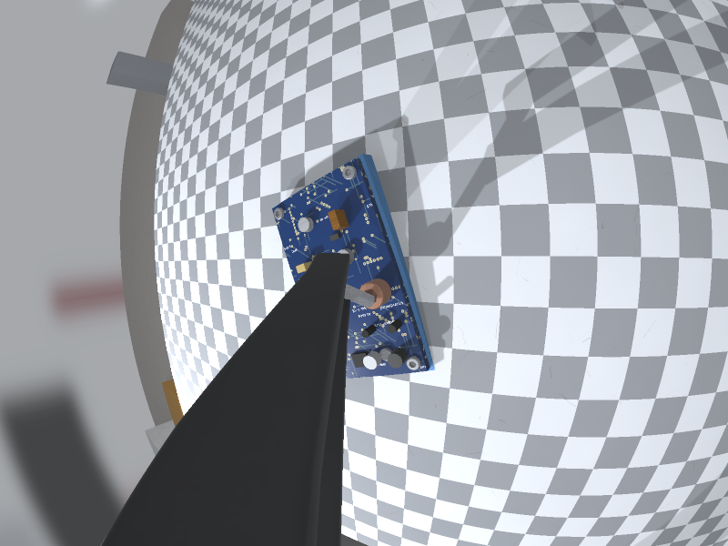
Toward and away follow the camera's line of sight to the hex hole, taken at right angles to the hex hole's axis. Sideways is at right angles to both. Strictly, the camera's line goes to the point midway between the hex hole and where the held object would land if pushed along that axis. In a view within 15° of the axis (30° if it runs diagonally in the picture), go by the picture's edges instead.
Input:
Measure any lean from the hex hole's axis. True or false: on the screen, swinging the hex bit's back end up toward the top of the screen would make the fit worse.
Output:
True

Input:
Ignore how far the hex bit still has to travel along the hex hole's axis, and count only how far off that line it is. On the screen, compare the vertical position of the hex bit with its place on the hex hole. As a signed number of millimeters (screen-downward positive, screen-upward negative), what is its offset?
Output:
+1.8 mm

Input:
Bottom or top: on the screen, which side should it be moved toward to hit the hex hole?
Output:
top
